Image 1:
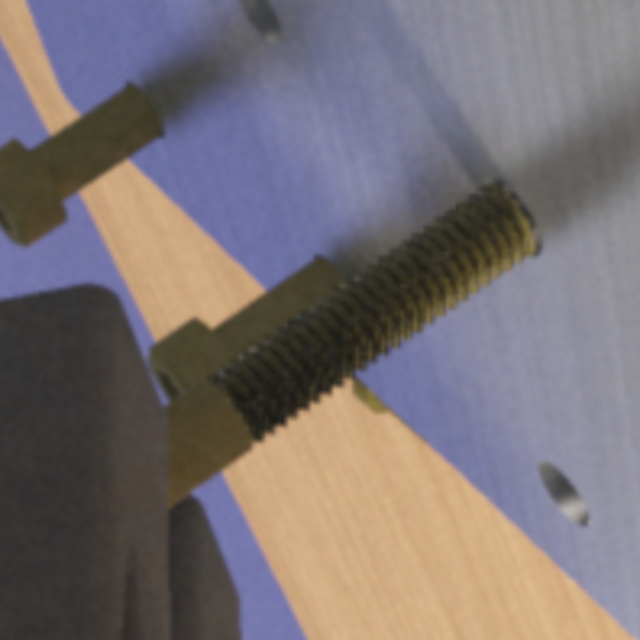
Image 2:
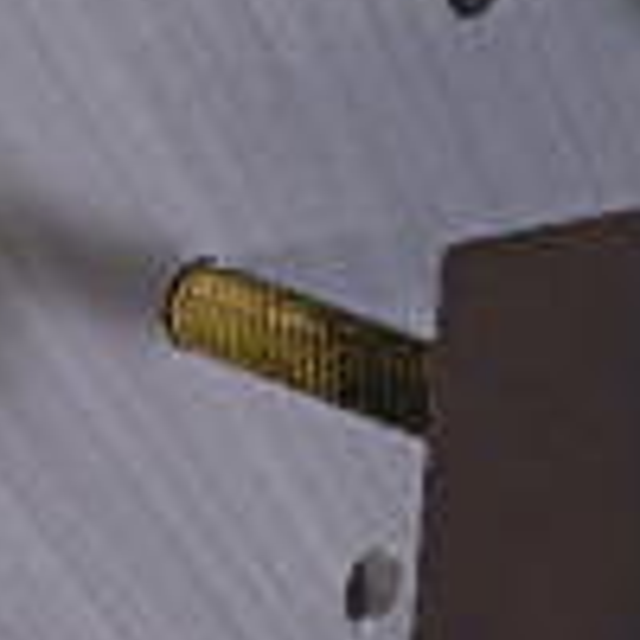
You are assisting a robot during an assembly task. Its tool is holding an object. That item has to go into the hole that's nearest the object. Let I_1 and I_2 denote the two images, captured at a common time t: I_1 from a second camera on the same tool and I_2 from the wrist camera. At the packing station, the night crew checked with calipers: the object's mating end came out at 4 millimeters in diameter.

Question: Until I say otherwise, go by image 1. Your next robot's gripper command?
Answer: It's lined up and straight, so slide it straight in.
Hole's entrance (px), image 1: (512, 217)
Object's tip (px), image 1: (510, 218)
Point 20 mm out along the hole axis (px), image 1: (158, 462)
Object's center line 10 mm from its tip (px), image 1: (335, 339)
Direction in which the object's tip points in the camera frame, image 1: [0.81, -0.57, 0.13]
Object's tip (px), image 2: (202, 306)
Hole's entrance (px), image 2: (199, 304)
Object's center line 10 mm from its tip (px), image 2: (376, 371)
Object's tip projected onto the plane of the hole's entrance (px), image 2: (200, 305)
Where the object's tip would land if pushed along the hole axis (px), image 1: (513, 216)
